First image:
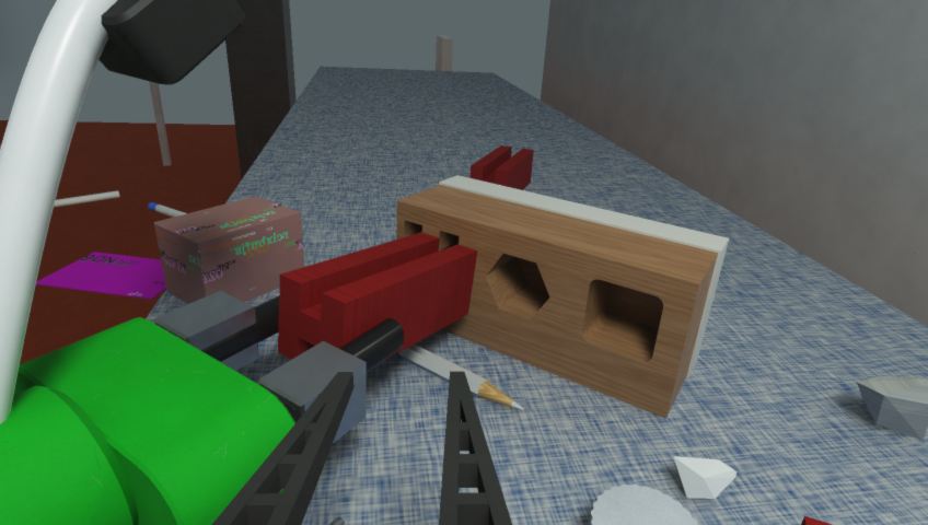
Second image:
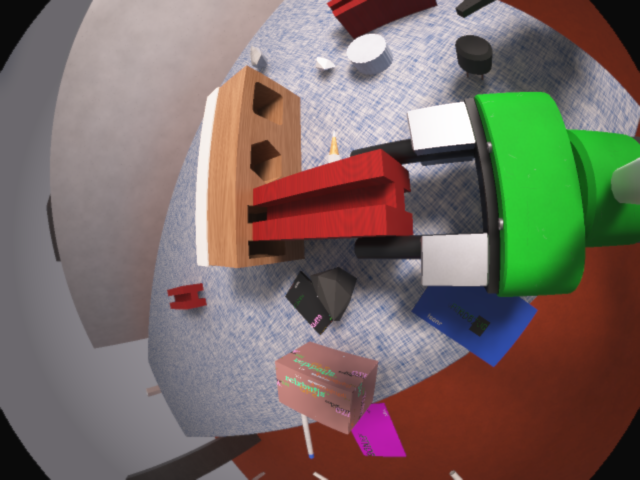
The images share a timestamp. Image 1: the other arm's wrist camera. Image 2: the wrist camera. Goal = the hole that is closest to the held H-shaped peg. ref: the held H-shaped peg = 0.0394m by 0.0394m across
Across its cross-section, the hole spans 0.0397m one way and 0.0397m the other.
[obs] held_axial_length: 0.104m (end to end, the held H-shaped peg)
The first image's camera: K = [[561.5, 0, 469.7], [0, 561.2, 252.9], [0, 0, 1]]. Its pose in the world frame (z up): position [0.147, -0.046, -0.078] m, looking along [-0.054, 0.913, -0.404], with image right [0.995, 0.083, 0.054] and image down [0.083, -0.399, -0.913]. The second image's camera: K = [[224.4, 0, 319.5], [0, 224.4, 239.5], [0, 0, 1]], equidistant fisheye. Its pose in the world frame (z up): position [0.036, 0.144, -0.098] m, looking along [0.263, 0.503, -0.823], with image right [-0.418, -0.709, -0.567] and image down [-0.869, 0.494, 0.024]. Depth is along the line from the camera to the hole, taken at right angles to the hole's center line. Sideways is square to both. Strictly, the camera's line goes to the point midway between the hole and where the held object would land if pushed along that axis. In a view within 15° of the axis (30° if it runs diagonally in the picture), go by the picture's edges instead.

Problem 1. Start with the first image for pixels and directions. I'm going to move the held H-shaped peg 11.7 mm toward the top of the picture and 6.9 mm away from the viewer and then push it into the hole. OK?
Not yet. Tilt the held H-shaped peg's back end 5° toward the bottom of the picture and 4° away from the viewer, pivoting on its tip. Then make that move, and guide it straight in.
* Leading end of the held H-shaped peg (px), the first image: (444, 272)
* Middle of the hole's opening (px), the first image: (430, 258)
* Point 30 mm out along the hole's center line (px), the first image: (398, 275)
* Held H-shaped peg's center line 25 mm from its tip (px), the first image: (419, 283)
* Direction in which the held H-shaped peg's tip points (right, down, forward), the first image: [0.53, -0.21, 0.82]
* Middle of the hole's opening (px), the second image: (267, 231)
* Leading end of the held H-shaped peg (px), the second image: (273, 215)
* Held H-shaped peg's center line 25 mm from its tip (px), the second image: (294, 212)
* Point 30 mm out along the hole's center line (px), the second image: (295, 229)
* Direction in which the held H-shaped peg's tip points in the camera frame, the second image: [-0.75, 0.02, 0.66]
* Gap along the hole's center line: 2.5 mm
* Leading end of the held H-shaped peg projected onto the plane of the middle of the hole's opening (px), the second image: (271, 216)
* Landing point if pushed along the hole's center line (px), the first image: (447, 271)
